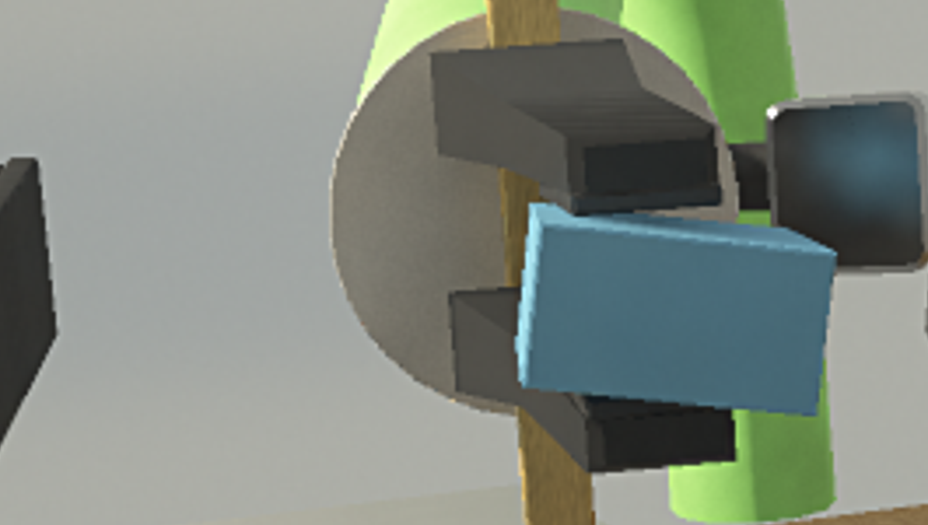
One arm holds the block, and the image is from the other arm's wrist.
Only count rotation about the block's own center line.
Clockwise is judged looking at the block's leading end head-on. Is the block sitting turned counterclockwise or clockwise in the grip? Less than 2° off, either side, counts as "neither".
clockwise

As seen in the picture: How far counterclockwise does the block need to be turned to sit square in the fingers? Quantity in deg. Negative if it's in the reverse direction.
+10

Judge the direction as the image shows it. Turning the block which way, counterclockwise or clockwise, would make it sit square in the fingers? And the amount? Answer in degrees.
counterclockwise, 10°
